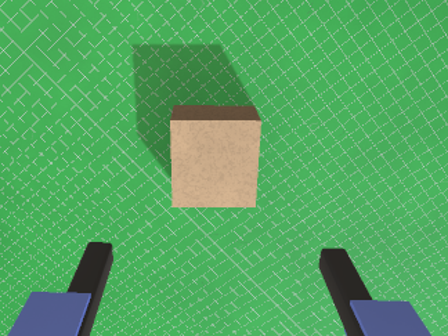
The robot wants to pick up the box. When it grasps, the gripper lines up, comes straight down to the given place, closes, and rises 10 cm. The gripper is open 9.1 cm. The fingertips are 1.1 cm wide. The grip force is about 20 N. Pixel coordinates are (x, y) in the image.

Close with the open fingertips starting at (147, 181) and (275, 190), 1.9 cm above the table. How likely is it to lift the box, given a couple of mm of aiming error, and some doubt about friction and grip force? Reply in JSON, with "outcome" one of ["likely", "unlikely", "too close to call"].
{"outcome": "likely"}
